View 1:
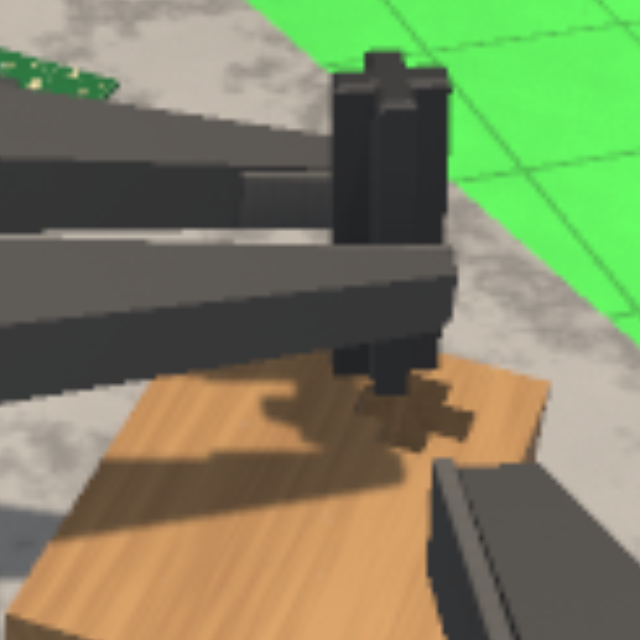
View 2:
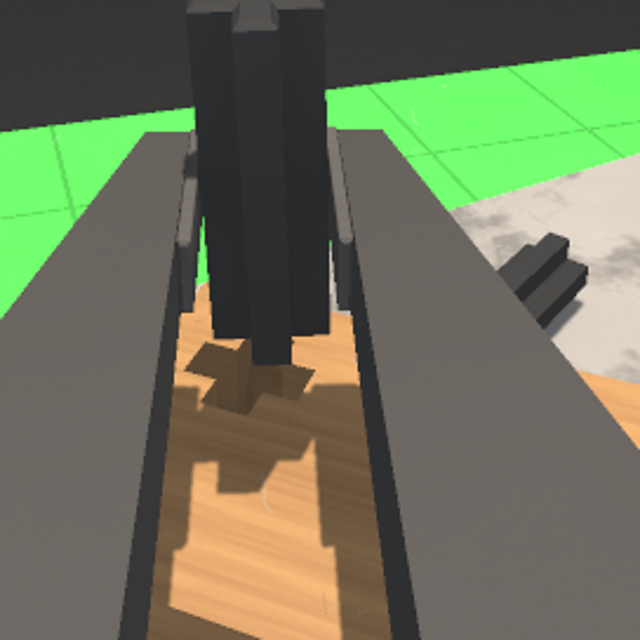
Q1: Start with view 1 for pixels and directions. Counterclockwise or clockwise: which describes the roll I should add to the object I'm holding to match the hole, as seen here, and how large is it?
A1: Clockwise, 24°.

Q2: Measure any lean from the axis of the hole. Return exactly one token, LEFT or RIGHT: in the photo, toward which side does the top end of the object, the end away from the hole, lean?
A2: LEFT

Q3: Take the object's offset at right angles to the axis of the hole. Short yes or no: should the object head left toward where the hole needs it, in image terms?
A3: No

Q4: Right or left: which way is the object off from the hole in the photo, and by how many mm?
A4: Left, 5.5 mm

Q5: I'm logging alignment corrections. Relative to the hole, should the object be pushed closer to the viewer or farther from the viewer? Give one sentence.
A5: It should be pushed farther from the viewer.
